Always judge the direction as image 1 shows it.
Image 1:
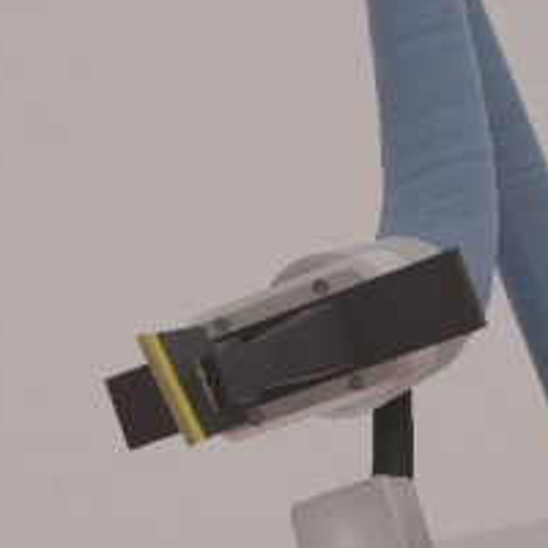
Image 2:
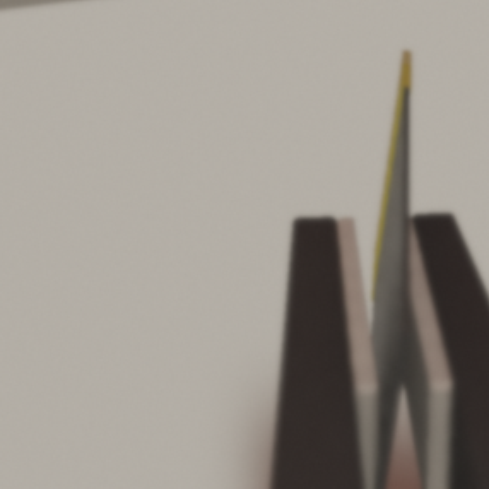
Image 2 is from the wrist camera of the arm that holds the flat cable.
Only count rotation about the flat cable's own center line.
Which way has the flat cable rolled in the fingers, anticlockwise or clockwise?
anticlockwise
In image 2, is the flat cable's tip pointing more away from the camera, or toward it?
away
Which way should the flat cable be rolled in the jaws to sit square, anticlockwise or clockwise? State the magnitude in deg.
clockwise, 7°
